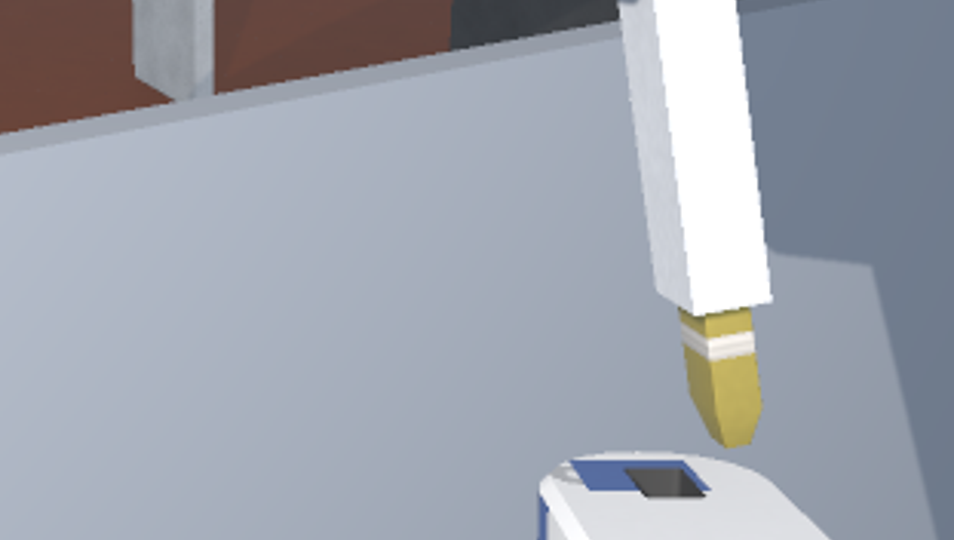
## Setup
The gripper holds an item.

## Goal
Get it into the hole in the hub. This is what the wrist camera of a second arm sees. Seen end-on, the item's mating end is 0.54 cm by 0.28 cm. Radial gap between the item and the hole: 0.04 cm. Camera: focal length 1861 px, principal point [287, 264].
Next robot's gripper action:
Swing the item's back end 9.5 degrees right and 2.9 degrees away from the camera, pivoting on its tip. Turn it 3.0 degrees clockwise, as seen from its back end. Move the item 4 mm left and 7 mm towards the camera. Then slide it straight in.
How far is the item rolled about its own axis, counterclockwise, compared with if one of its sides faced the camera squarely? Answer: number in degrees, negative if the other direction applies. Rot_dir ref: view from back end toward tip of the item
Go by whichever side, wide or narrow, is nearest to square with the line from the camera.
16.6
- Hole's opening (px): [663, 482]
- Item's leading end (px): [730, 440]
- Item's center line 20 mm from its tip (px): [689, 113]
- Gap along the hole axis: 1 mm
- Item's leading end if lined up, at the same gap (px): [664, 466]
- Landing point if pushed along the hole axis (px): [729, 456]
